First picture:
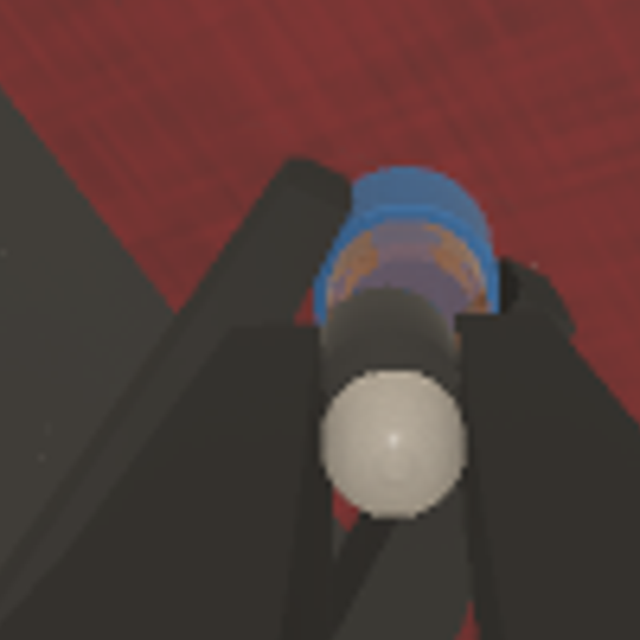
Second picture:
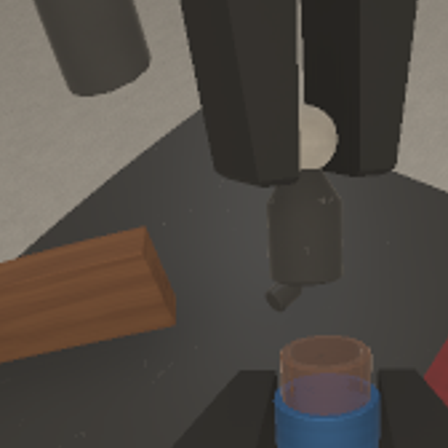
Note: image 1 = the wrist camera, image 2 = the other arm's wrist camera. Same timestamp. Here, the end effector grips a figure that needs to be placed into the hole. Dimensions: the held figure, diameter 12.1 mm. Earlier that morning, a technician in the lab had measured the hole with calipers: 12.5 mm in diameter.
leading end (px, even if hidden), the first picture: (385, 351)
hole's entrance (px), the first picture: (408, 322)
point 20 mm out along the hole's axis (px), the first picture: (412, 400)
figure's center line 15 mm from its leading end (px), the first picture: (390, 409)
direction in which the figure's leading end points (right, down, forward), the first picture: [-0.03, -0.35, 0.94]
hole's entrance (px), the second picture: (325, 350)
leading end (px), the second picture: (306, 277)
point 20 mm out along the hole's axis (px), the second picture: (322, 235)
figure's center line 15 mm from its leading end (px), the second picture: (303, 185)
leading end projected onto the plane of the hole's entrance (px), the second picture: (309, 350)
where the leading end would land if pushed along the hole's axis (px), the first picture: (384, 304)
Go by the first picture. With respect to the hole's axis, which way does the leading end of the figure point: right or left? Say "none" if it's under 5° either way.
none
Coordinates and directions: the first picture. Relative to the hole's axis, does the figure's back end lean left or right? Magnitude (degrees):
1° right
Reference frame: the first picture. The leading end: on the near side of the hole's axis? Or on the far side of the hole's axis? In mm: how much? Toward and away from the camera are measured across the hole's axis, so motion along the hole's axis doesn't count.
2 mm to the near side
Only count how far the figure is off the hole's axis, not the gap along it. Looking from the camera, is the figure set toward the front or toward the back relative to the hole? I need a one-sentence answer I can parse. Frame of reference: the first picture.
It is set toward the front.
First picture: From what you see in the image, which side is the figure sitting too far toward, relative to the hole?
The left
